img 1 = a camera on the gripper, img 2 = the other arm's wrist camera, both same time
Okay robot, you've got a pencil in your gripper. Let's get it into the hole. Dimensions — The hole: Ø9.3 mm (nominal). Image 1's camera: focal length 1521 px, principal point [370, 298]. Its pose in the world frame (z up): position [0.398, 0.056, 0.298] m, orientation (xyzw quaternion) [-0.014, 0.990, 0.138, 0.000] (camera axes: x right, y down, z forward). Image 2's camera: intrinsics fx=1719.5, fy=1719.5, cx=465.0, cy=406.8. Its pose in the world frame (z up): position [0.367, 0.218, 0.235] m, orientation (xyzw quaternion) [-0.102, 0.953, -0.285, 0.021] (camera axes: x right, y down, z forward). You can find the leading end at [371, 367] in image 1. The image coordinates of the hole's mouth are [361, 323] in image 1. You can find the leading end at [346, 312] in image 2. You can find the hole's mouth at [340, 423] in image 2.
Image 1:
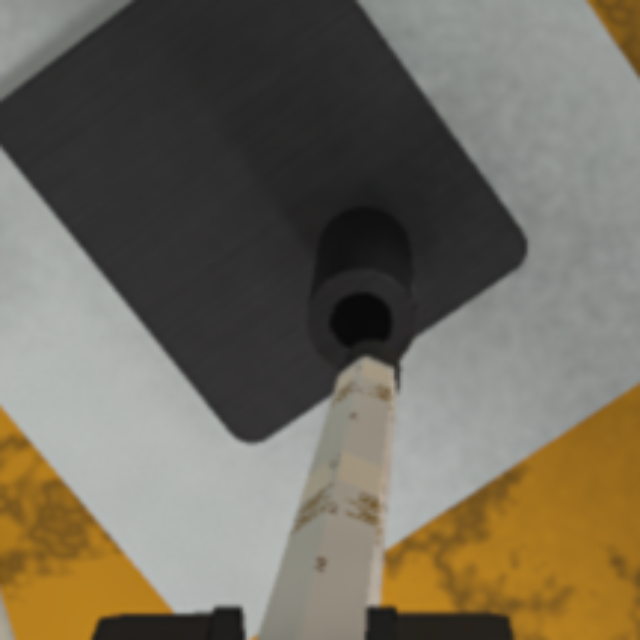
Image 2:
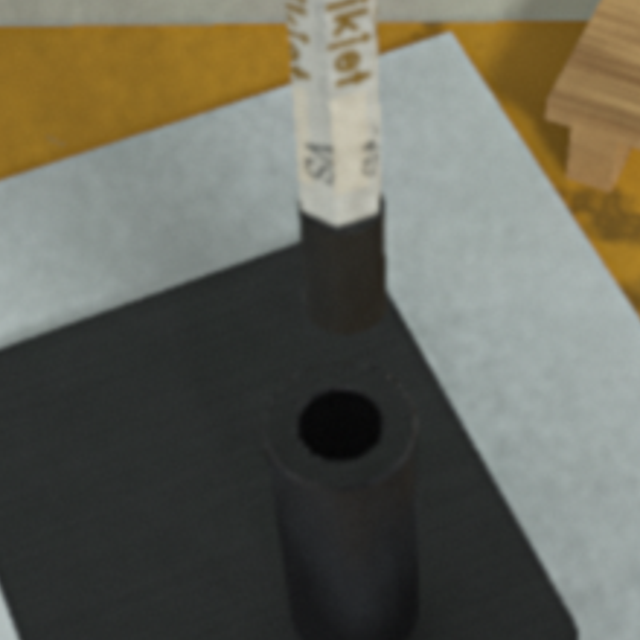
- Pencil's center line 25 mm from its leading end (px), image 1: [365, 401]
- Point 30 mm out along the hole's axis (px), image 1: [359, 388]
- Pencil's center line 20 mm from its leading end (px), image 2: [339, 152]
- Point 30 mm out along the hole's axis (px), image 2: [326, 249]
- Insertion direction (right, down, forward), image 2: [-0.02, 0.55, 0.84]
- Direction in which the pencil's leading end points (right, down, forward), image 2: [-0.02, 0.67, 0.74]
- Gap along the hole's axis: 20.6 mm
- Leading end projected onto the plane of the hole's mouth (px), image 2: [354, 426]
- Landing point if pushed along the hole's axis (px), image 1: [372, 323]
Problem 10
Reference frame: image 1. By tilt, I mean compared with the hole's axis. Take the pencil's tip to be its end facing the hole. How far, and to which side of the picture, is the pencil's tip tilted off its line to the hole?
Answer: 1.8° to the right
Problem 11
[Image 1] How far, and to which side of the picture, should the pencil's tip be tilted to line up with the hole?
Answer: 1.8° to the left
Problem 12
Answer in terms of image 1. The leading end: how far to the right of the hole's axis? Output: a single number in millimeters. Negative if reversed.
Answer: 1.6
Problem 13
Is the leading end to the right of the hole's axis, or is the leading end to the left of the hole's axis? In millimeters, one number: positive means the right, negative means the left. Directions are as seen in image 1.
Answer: 1.6
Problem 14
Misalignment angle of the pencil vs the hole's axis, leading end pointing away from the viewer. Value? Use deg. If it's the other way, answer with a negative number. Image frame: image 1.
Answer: 9.0
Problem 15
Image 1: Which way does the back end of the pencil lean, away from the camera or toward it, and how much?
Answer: Toward the camera, 9.0 degrees.
